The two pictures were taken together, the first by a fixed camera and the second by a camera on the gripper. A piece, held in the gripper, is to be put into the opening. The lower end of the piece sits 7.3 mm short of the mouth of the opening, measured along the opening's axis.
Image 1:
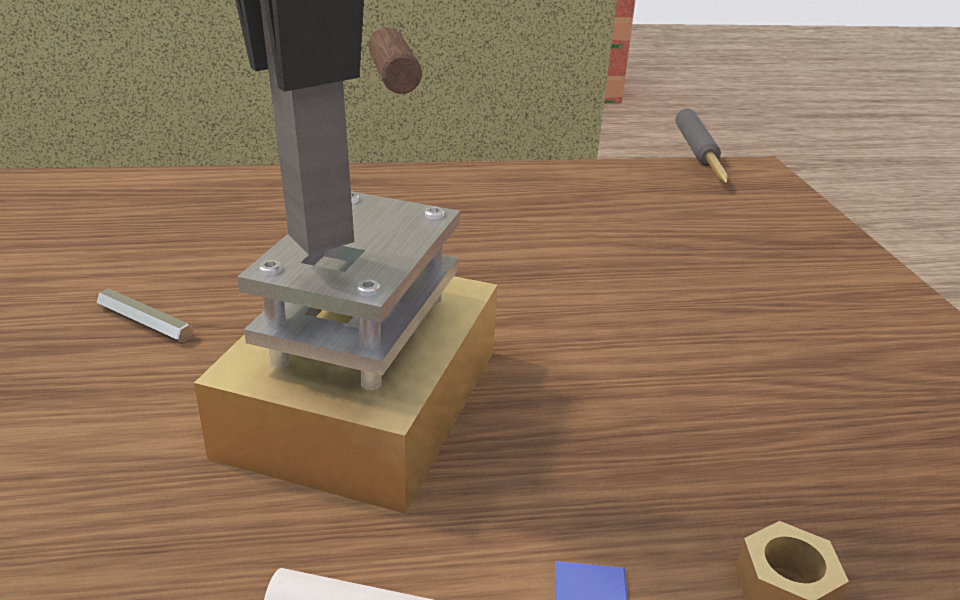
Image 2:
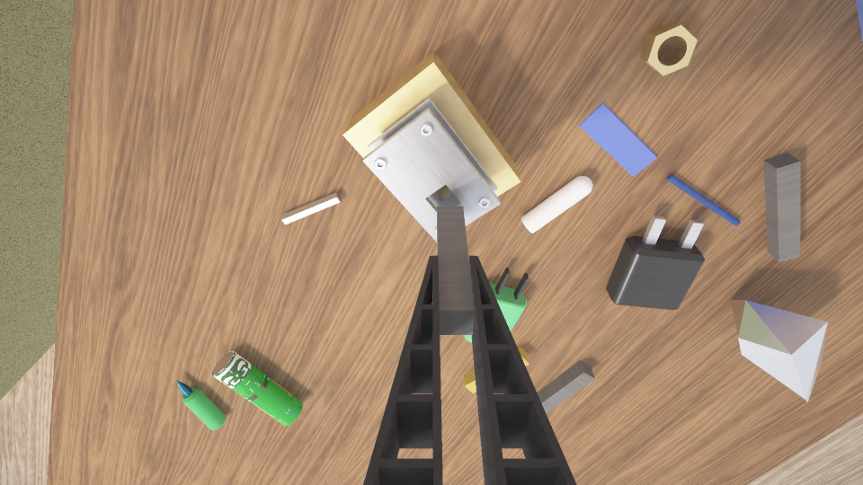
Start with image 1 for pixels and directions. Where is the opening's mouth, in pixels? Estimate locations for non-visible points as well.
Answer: (333, 256)
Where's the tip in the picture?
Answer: (321, 238)
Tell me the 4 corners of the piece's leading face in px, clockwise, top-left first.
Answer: (288, 234), (332, 222), (354, 242), (309, 255)
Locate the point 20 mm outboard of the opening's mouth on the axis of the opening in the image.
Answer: (329, 180)
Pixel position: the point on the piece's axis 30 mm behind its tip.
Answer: (309, 115)
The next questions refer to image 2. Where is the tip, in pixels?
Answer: (449, 216)
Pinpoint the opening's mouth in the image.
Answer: (443, 200)
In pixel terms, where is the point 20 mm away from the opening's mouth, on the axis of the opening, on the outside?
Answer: (443, 223)
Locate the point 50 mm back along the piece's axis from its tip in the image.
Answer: (454, 291)
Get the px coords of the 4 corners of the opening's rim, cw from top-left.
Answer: (425, 198), (445, 184), (461, 203), (440, 216)
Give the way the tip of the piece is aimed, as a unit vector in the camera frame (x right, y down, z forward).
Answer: [0.00, -0.58, 0.81]
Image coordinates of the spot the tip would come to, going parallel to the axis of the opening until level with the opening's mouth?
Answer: (449, 208)
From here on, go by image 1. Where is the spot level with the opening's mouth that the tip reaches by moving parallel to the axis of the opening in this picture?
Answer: (323, 265)
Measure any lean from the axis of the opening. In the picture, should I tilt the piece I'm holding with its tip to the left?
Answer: Yes
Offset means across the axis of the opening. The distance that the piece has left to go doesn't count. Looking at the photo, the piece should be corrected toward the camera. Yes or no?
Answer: No
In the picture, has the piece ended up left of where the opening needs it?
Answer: Yes
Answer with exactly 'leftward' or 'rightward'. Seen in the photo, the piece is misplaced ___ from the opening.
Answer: leftward
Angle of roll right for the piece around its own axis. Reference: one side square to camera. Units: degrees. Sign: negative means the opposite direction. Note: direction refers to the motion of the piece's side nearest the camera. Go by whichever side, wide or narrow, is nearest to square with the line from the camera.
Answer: 23
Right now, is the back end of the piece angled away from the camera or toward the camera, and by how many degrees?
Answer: Toward the camera, 2 degrees
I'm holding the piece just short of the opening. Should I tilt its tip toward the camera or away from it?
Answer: Toward the camera.
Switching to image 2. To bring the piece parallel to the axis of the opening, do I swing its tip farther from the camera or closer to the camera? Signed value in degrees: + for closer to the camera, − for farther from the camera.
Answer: -2
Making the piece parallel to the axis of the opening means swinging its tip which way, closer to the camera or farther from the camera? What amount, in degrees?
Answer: Farther, 2°
